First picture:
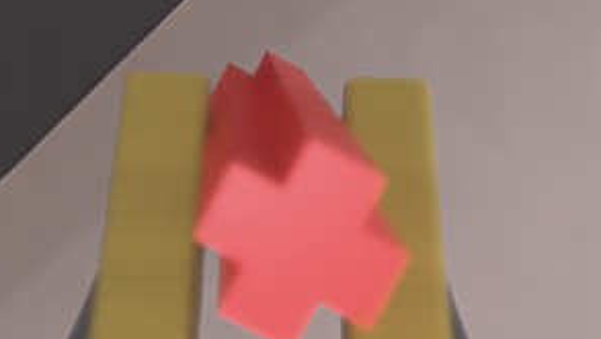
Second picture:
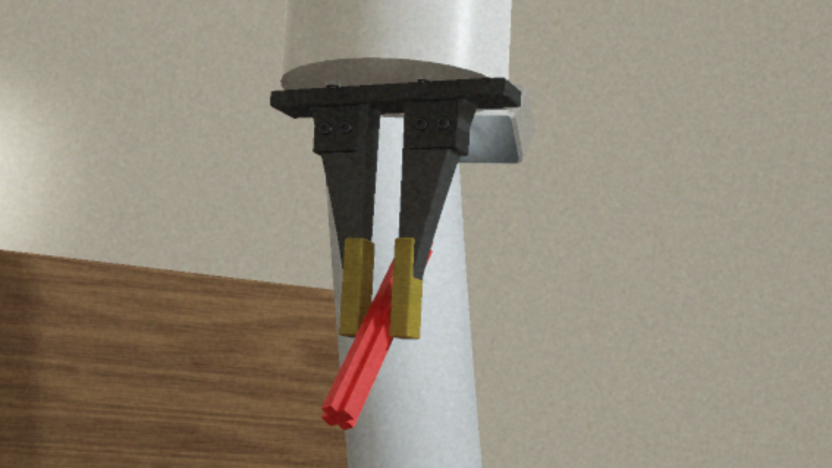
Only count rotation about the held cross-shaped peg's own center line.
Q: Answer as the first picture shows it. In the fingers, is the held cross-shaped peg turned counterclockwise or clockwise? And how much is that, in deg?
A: Clockwise, 26°
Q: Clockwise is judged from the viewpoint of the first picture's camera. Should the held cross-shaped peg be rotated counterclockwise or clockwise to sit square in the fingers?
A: Counterclockwise
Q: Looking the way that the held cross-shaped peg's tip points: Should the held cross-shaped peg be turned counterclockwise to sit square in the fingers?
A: Yes
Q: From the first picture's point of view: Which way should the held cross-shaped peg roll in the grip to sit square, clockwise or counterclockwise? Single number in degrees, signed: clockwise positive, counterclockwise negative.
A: -26
